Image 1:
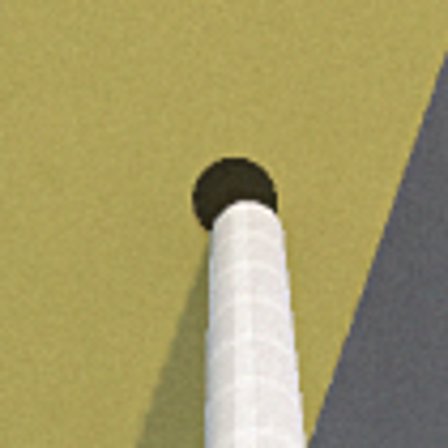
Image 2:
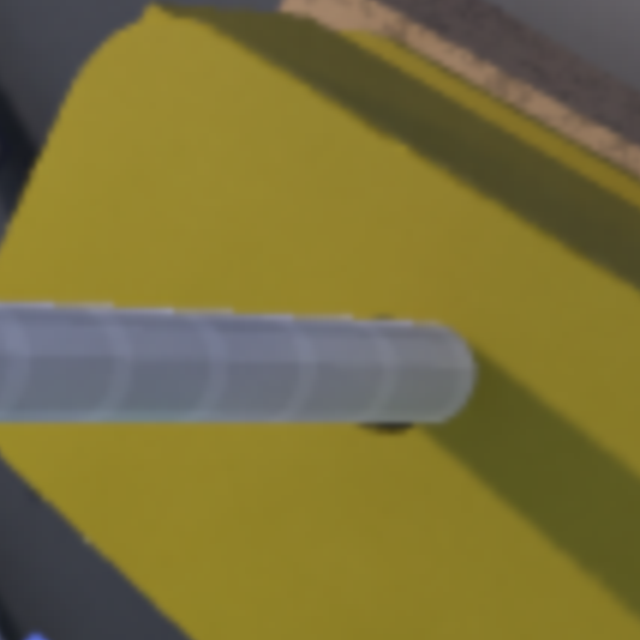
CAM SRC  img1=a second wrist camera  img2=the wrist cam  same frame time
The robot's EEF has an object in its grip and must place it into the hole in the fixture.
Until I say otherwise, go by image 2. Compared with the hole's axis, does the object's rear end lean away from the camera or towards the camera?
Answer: Towards
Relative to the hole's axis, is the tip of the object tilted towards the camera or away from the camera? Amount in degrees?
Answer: 3° away
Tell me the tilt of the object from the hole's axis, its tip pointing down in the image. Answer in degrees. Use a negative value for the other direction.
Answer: 3
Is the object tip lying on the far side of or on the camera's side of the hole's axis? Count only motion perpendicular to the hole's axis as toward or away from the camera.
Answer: Camera's side
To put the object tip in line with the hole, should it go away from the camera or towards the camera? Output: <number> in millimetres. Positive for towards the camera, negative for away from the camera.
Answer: -5
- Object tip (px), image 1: [247, 240]
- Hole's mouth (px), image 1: [234, 204]
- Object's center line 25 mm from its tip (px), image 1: [249, 304]
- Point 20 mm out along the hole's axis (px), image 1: [223, 246]
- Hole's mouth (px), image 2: [383, 376]
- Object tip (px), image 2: [425, 373]
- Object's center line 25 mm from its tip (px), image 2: [262, 368]
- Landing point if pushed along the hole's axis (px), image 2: [428, 372]
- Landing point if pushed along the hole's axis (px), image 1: [247, 239]
